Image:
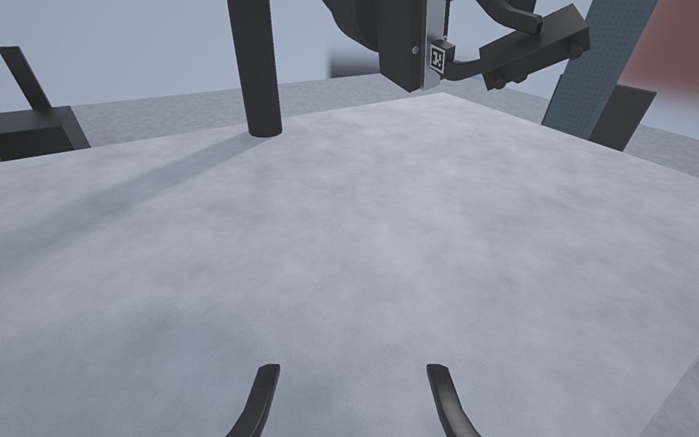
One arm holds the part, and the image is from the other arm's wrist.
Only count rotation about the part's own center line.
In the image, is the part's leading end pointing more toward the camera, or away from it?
Toward

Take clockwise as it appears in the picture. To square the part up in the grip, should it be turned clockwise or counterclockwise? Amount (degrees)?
Clockwise, 25 degrees

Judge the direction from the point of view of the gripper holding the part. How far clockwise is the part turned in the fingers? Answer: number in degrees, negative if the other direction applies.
25

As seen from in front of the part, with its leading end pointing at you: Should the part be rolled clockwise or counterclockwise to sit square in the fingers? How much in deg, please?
Clockwise, 25 degrees

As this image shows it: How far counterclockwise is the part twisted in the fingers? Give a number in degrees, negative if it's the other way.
25
